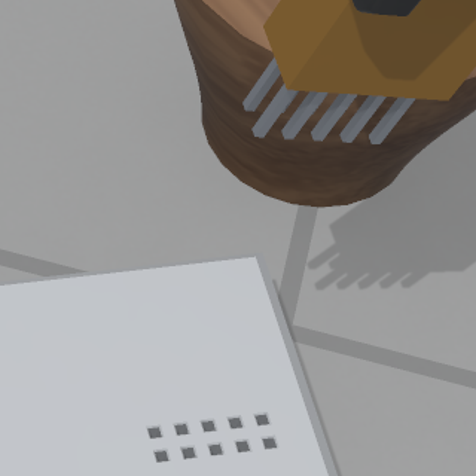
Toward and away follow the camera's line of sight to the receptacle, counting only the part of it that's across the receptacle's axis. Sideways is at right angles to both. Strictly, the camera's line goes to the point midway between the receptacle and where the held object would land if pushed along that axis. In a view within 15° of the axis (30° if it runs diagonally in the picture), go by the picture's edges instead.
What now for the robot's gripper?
Tilt the grasped plug's top 14° left and 7° toward the camera, pivoting on its bottom. Move the grasped plug 1 mm right and 1 mm toward the camera. Then slide it straight in.
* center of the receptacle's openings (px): [212, 437]
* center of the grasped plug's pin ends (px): [311, 123]
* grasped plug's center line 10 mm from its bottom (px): [375, 36]
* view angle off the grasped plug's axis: 50°
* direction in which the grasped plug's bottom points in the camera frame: [-0.28, 0.57, 0.77]
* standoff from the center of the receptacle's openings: 44 mm
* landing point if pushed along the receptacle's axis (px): [209, 426]
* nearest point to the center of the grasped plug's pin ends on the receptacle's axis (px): [316, 135]
